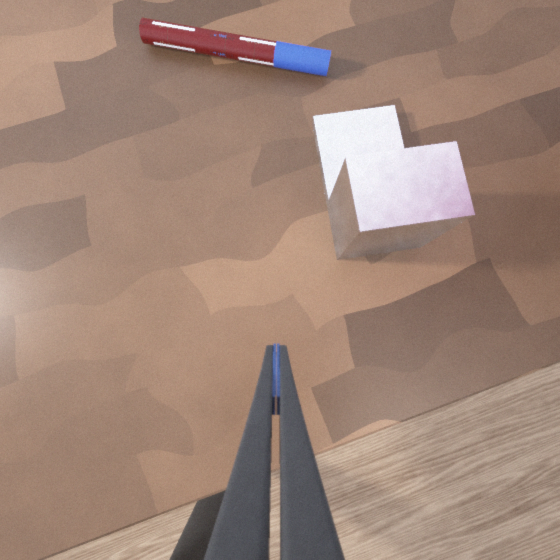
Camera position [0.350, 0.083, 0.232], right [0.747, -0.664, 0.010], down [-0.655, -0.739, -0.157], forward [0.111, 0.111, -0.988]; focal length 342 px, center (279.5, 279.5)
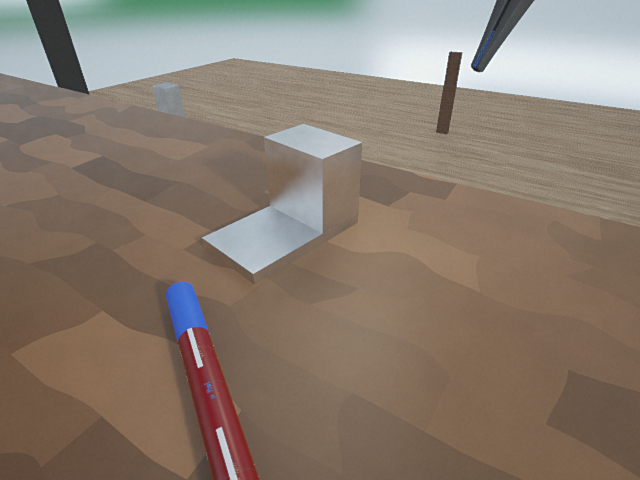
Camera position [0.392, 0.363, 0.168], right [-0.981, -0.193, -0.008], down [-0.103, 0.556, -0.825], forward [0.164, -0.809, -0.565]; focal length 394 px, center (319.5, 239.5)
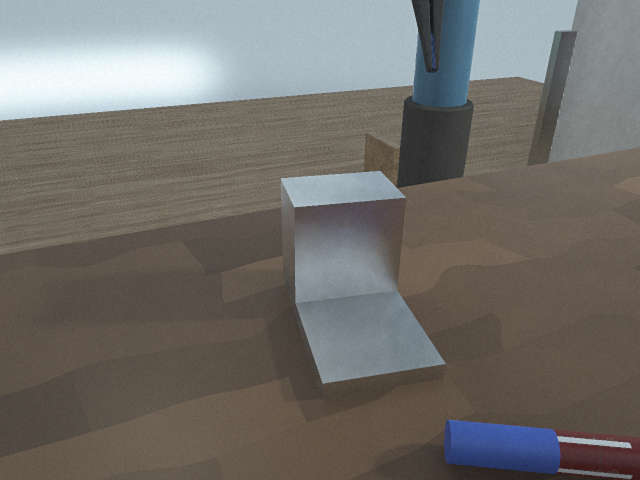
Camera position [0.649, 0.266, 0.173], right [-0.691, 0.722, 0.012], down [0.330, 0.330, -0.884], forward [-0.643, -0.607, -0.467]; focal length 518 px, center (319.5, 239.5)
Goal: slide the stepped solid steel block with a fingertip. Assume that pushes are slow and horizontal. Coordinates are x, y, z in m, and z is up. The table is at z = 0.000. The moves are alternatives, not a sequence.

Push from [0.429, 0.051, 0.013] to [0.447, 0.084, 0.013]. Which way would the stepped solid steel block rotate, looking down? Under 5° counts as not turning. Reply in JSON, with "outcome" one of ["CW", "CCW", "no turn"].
{"outcome": "no turn"}

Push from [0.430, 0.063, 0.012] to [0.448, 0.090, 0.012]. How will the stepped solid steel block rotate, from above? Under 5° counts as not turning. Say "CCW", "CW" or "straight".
straight

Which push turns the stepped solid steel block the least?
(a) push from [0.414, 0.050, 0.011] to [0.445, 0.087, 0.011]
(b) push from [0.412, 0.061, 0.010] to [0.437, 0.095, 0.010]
(a)

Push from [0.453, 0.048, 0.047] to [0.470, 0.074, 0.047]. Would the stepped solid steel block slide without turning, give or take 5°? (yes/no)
no

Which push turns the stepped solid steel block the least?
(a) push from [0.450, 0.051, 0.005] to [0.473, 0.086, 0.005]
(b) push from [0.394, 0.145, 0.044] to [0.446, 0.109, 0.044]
(b)

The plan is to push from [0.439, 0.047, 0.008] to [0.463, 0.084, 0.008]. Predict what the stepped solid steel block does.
It slides, and turns counterclockwise by about 15° (seen from above).
